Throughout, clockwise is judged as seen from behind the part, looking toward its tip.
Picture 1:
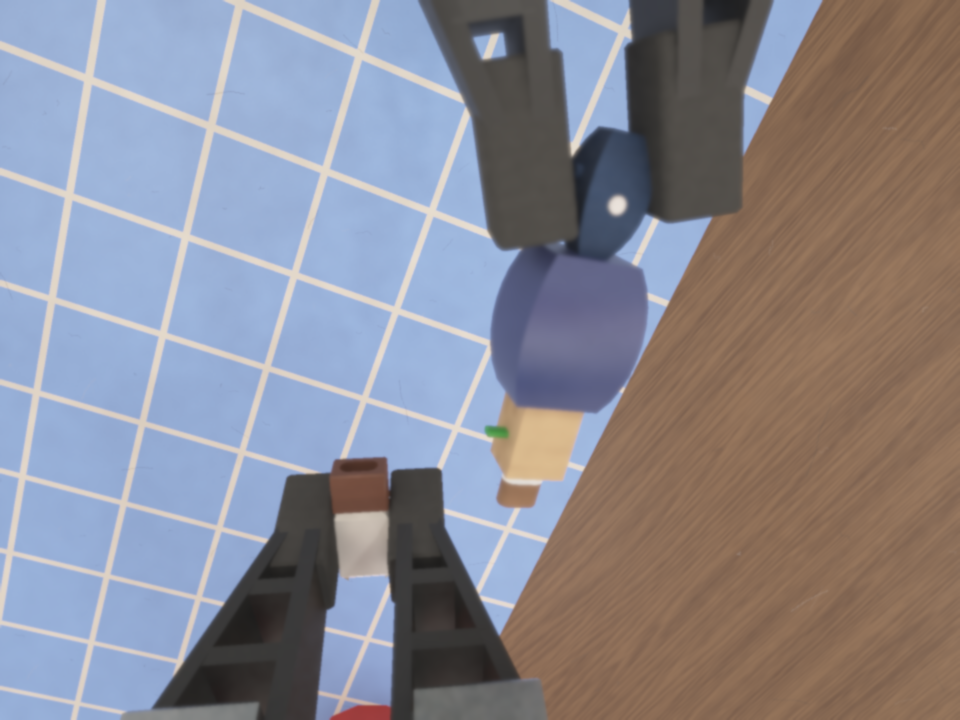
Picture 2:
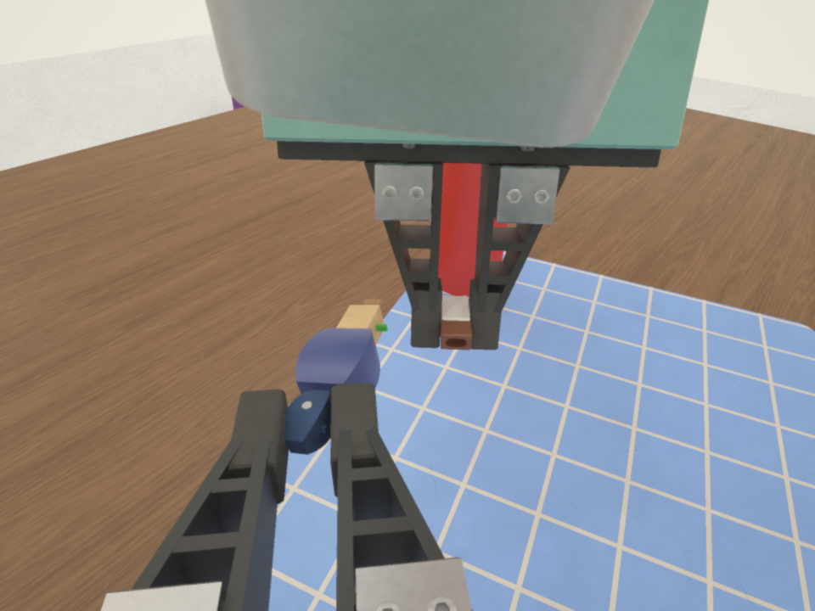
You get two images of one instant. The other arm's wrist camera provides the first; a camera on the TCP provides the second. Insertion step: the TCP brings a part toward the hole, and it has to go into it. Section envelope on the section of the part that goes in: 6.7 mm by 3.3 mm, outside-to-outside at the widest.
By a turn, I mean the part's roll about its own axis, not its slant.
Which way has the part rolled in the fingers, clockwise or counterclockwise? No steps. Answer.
counterclockwise
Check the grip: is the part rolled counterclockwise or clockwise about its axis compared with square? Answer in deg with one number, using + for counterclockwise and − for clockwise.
11
